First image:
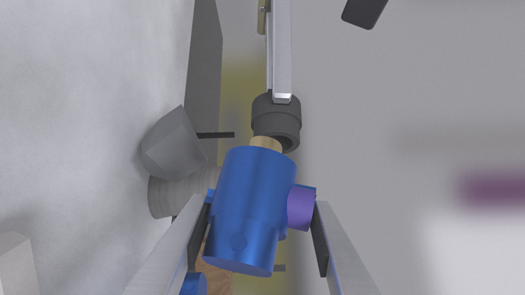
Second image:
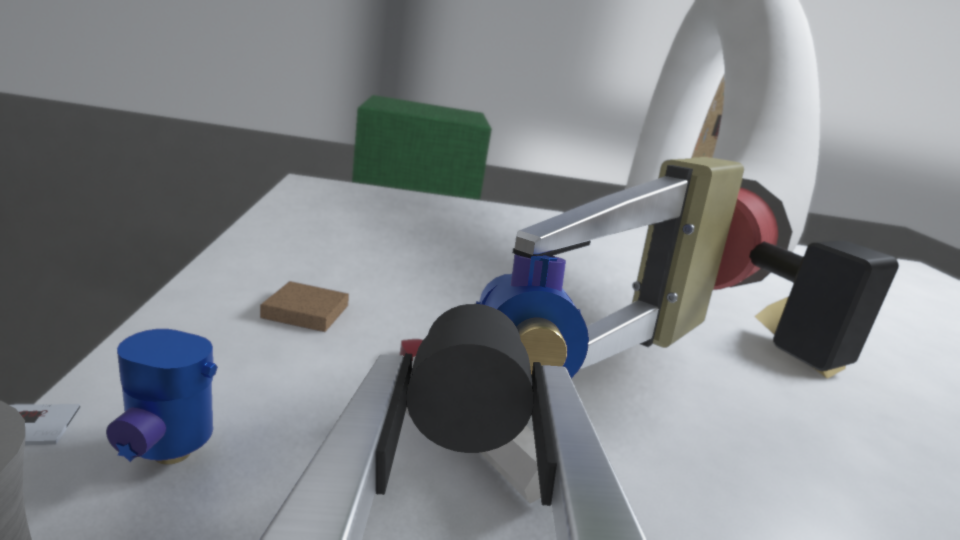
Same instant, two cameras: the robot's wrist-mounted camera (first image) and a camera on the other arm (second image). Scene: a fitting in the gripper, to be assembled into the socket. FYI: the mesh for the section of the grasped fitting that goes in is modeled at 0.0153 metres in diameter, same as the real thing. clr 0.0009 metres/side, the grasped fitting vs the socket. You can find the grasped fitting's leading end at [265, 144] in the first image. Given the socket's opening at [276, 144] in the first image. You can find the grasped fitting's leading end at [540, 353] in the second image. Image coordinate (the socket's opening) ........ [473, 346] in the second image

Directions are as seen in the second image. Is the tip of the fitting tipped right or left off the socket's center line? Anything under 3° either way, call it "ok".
ok
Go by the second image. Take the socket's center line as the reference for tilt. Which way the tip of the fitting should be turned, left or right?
It should be turned to the left.
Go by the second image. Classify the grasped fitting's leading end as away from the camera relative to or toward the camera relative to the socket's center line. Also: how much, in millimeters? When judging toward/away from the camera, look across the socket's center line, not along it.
Away, 9.3 mm
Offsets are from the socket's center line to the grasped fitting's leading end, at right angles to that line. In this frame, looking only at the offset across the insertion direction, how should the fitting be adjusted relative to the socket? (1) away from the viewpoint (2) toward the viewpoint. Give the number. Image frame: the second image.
2
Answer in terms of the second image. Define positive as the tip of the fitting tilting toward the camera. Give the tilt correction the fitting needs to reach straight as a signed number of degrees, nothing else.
-10
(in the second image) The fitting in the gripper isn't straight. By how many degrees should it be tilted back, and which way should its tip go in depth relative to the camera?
10°, tip away from the camera
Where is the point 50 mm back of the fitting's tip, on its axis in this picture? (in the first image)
[238, 262]
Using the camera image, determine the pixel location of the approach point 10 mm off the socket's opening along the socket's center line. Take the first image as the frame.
[276, 161]
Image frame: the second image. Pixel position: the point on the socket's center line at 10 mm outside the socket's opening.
[474, 328]
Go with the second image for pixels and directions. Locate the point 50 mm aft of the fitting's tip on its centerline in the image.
[524, 309]
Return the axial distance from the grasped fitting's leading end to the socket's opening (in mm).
11.5 mm
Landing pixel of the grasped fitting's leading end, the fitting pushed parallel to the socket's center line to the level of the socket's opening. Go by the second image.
[543, 375]
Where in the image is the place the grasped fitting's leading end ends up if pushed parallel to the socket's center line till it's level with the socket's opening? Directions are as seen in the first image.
[265, 123]
